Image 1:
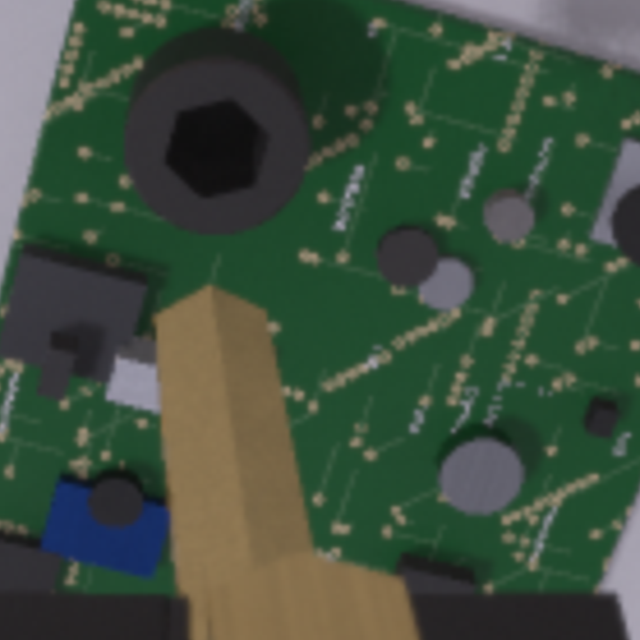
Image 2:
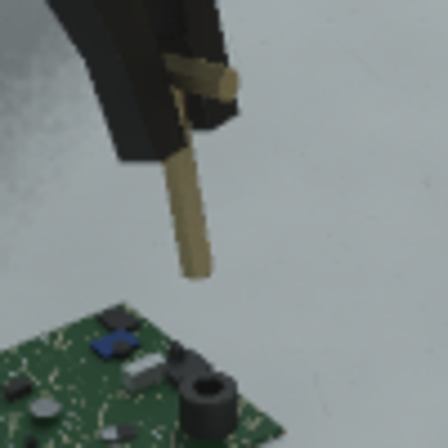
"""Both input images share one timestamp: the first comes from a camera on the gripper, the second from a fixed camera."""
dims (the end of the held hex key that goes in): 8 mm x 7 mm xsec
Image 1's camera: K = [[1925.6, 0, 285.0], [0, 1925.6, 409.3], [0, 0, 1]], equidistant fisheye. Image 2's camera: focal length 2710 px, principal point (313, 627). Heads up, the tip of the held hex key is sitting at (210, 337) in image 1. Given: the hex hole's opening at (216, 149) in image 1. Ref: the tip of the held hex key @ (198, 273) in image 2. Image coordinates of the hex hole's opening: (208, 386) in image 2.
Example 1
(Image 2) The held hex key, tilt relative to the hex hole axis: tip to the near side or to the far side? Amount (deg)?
Near side, 1 degree
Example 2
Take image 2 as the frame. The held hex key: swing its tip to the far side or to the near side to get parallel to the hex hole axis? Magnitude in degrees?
Far side, 1 degree
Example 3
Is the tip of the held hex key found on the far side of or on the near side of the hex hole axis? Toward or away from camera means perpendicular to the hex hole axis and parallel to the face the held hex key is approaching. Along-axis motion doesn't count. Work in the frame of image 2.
Far side
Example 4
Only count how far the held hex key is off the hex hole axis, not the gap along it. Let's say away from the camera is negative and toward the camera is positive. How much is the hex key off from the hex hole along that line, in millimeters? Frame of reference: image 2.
-2.4 mm
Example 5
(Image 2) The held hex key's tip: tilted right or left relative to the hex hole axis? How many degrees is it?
Right, 7 degrees
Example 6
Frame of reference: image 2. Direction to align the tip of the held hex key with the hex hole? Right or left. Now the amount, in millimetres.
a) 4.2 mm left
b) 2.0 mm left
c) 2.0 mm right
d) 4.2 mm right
c
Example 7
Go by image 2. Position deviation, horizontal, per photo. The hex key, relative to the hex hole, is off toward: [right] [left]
Left
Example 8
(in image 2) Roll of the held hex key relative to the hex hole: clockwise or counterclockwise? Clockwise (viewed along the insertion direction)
Counterclockwise
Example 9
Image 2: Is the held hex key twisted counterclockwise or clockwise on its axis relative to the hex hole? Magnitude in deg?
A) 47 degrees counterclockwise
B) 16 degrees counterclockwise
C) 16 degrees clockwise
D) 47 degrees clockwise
B
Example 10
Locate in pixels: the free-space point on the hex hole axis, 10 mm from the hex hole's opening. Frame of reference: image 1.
(217, 188)
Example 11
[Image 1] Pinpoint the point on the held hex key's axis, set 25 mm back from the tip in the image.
(243, 569)
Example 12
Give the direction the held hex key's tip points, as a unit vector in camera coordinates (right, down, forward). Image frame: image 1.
[-0.10, -0.52, 0.85]
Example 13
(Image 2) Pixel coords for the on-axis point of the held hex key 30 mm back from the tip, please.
(179, 161)
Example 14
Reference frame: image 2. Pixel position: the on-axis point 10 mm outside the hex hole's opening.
(207, 352)
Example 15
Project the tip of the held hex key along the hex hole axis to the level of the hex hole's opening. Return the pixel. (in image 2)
(199, 380)
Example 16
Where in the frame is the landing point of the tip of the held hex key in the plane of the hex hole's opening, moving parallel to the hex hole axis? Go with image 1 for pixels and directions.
(209, 186)
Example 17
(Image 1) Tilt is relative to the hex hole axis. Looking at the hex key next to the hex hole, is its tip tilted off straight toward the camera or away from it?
Its tip is tilted off toward the camera.
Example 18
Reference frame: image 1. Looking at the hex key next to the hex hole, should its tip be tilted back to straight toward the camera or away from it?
Its tip should be tilted back away from the camera.
